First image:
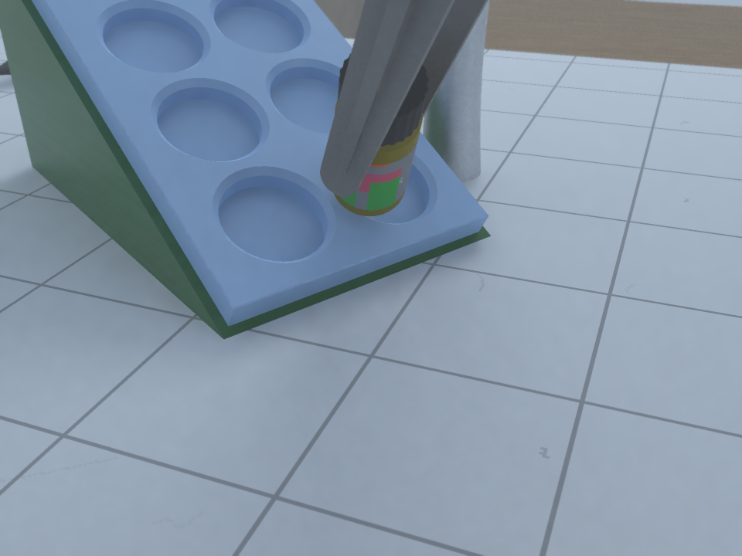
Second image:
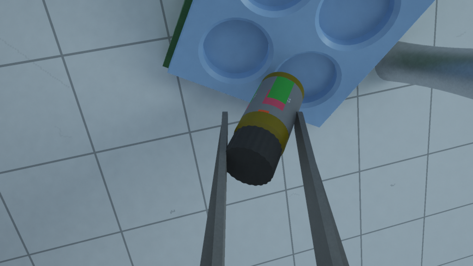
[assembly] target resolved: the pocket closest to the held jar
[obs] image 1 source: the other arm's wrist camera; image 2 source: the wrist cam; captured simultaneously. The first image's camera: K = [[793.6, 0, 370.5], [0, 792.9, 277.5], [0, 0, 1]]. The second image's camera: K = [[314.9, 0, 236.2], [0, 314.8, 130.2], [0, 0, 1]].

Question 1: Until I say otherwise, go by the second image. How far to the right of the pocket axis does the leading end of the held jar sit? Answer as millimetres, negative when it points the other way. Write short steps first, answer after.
Leading end at (282, 89), pocket at (305, 82)
Gap along the axis ≈ 6.3 mm
Pushed straight in, it lands at (281, 81)
Its miss has a component of 23.5 px left
Scale that way ≈ 2.07 px/mm
Offset = 23.5 / 2.07 = 11.4 mm
=> -11.4

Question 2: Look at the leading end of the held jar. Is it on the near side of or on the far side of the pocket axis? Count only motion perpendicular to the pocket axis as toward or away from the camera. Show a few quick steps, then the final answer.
The second image: leading end at (282, 89), pocket at (305, 82)
The first image: leading end at (368, 185), pocket at (383, 179)
Let g be the gap along the axis, d the offset away from the second image's camera, and s the offset to the right in the second image
s ≈ -11.3 mm
In the second image it looks 0.2 mm out along the axis: 0.62 g + 0.79 d + 0.05 s = 0.2
In the first image it looks -3.4 mm across the axis (right is positive): 1.0 d - 0.06 s = -3.4
Solving: g = 6.4 mm, d = -4.1 mm
=> near side

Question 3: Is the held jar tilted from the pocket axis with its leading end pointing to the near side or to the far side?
far side

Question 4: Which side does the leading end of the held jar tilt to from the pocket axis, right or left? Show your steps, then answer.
Leading end at (282, 89)
50 mm back along its center line: (248, 163)
If it were straight, that would be at (297, 172)
The difference has a component of 44.8 px left
At about 2.71 px/mm, that's 44.8 / 2.71 = 16.5 mm
Its back end leans asin(16.5 / 50) = 19° that way, so its leading end points right
=> right
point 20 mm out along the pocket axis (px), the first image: (405, 131)
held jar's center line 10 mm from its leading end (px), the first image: (370, 168)
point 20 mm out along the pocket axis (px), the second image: (312, 108)
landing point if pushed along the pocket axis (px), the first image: (362, 199)
